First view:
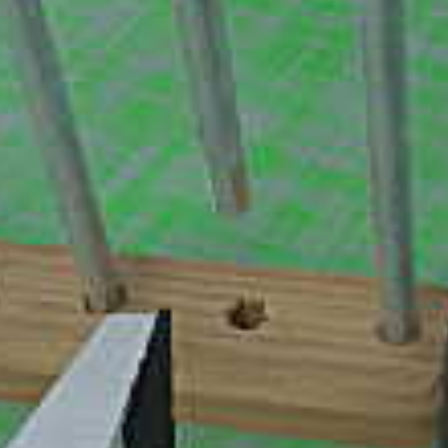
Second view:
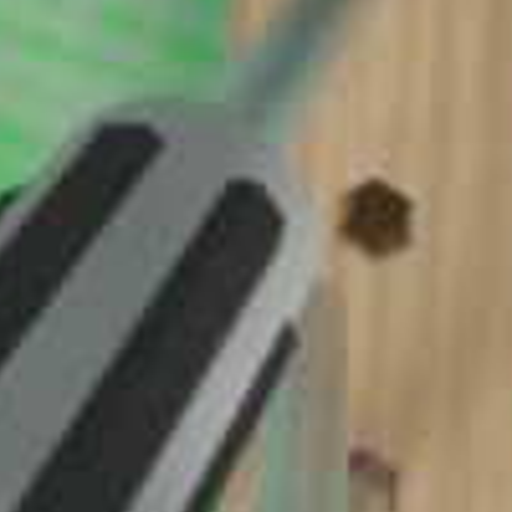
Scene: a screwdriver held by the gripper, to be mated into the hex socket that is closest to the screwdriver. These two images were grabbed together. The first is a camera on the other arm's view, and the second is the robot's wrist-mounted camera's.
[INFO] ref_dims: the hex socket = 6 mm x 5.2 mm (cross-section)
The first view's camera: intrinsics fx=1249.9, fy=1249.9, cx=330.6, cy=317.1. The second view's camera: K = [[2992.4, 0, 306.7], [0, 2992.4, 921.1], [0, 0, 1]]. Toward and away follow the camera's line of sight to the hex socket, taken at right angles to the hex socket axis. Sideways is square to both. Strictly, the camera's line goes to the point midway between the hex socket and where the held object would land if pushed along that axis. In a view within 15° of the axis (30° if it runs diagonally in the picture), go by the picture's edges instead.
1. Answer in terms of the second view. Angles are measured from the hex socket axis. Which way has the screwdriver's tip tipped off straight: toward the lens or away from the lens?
Away from the lens, by 7.5°.
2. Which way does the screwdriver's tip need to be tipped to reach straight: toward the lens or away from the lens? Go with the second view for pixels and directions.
Toward the lens, by 7.5°.
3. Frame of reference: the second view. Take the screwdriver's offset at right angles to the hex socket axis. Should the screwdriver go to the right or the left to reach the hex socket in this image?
The right
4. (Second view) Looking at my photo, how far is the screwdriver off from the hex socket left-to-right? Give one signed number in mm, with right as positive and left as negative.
-0.7 mm
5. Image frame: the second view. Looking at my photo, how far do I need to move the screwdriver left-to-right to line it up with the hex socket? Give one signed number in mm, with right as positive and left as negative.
+0.7 mm
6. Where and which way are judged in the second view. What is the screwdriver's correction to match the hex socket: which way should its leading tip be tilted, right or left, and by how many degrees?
Right, 6.7 degrees
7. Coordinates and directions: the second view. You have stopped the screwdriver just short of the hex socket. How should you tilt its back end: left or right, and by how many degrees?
Left, 6.7°
